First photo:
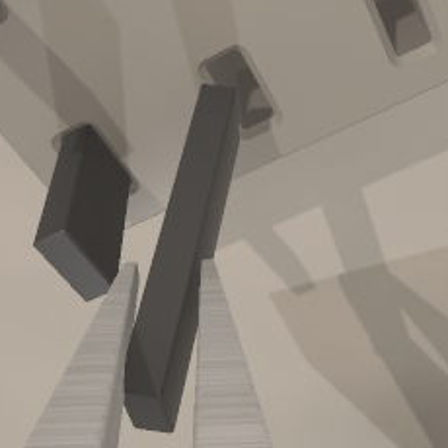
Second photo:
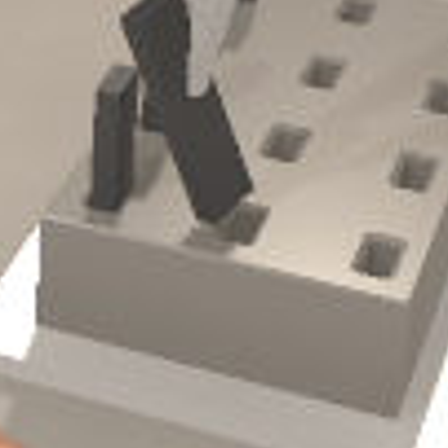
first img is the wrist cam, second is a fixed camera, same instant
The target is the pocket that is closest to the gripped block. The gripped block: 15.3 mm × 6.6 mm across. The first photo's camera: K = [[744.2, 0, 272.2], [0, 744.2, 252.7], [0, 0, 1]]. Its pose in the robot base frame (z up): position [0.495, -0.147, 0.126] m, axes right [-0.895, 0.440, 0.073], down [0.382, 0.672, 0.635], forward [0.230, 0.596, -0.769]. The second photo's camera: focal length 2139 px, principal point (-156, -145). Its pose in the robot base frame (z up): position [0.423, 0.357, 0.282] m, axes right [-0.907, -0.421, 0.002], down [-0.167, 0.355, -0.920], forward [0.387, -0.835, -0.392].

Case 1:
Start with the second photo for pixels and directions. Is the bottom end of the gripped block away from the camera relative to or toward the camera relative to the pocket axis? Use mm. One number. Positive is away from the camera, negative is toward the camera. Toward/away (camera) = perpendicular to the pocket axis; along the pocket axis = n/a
+1

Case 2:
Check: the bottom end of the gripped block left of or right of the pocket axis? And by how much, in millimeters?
4 mm left

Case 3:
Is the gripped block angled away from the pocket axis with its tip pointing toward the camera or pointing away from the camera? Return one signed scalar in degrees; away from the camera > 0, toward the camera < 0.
+6

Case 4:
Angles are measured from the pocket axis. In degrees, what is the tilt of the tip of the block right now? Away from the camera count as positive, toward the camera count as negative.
+6°

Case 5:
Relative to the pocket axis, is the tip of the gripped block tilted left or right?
right

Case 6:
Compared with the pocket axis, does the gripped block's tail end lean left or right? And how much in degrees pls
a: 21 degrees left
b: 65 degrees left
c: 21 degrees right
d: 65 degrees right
a

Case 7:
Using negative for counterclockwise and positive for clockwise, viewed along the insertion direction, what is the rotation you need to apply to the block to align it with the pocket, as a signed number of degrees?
-27°

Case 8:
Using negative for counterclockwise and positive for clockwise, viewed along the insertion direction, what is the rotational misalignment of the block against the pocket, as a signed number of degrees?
+27°

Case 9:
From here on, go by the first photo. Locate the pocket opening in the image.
(241, 94)

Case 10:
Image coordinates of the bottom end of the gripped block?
(221, 113)

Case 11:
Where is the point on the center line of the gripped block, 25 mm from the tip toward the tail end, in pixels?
(195, 219)

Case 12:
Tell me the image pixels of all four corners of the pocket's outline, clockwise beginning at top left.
(204, 68), (238, 51), (276, 119), (243, 134)

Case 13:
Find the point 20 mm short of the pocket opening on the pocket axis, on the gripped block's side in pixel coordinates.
(246, 149)

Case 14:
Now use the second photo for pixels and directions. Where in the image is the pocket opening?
(242, 222)

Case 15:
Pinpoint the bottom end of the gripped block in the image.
(225, 205)

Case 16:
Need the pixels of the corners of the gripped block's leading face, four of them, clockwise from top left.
(198, 219), (236, 185), (253, 190), (215, 225)

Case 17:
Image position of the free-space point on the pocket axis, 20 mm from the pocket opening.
(248, 152)

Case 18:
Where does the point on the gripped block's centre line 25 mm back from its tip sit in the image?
(194, 123)

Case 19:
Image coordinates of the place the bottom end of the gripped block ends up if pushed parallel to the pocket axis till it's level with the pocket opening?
(224, 218)

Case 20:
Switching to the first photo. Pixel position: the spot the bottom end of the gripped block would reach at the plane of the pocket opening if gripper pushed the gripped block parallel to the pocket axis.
(221, 103)

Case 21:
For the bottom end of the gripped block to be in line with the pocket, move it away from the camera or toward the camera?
toward

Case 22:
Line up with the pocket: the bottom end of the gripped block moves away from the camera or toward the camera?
toward
